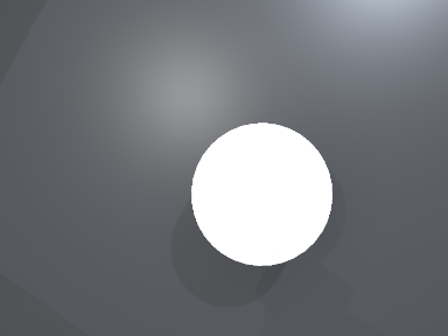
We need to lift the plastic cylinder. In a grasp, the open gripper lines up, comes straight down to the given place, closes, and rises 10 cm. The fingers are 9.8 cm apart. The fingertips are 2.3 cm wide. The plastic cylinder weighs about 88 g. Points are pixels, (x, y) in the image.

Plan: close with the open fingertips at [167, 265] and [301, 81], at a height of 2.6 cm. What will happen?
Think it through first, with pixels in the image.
Way in: clear.
The fingers overlap it by 1.5 cm from their tips.
Width at the pads: 5.4 cm
Once gripped, the pads press on it about 5° from head-on.
Weight: about 88 g
Center of mass: [262, 189], 1.4 cm horizontally from the middle of where it's gripped
The pads can hold that.
Answer: It's held firmly, and lifts cleanly.
